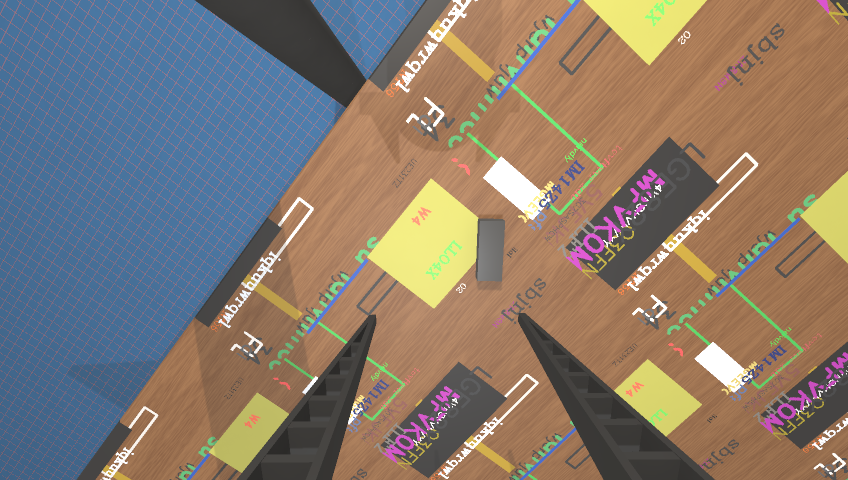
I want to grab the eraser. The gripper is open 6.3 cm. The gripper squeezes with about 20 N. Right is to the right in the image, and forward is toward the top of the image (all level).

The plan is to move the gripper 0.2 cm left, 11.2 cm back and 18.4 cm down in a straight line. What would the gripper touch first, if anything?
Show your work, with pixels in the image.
Path of the gripper's tip: (447, 318) to (432, 341)
Height above the table: 19.7 cm to 1.3 cm
Nothing is in the way.
Answer: Nothing
